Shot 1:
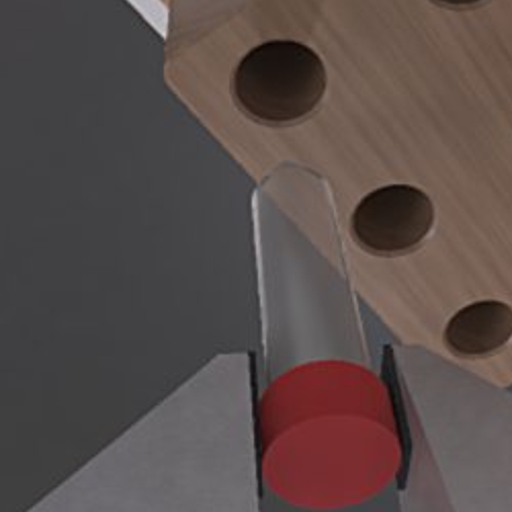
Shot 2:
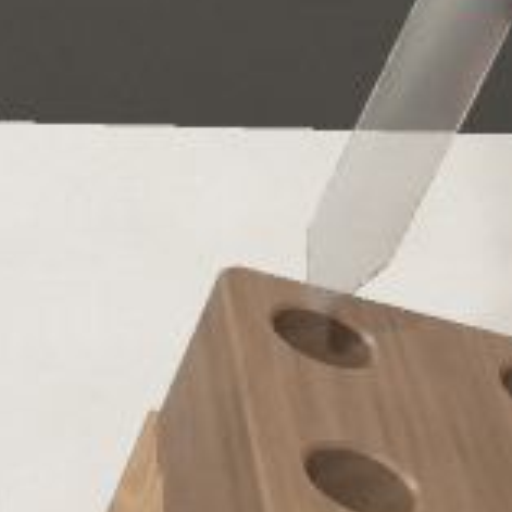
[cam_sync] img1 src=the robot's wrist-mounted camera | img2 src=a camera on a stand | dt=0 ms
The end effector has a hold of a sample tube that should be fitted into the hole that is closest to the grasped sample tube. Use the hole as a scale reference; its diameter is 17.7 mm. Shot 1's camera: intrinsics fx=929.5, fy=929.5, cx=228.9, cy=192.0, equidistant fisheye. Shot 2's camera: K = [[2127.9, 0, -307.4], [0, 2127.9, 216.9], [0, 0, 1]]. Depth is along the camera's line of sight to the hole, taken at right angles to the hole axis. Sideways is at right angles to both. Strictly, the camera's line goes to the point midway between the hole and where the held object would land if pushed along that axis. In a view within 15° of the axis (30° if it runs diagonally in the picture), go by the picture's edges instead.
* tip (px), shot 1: [287, 166]
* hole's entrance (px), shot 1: [281, 83]
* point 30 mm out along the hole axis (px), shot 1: [294, 171]
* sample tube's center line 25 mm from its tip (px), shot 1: [298, 240]
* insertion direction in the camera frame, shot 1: [-0.02, -0.57, 0.82]
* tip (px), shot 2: [317, 308]
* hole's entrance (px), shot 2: [324, 334]
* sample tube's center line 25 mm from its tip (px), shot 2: [380, 179]
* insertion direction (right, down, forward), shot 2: [-0.22, 0.83, 0.51]
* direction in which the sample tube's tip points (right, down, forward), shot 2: [-0.27, 0.85, 0.46]
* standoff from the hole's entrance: 10.2 mm
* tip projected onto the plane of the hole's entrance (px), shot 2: [294, 357]
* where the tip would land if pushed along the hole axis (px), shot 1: [283, 138]
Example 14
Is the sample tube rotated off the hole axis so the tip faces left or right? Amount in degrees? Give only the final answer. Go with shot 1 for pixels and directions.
1° left
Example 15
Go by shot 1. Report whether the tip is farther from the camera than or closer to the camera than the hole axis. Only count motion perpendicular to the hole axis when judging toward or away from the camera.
farther
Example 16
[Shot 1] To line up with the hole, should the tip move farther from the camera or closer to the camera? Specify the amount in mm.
12.1 mm closer
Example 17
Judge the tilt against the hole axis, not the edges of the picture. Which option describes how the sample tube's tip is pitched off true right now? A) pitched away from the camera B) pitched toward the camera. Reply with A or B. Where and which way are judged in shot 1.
A
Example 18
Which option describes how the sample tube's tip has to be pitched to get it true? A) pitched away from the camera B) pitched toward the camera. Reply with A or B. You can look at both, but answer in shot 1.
B
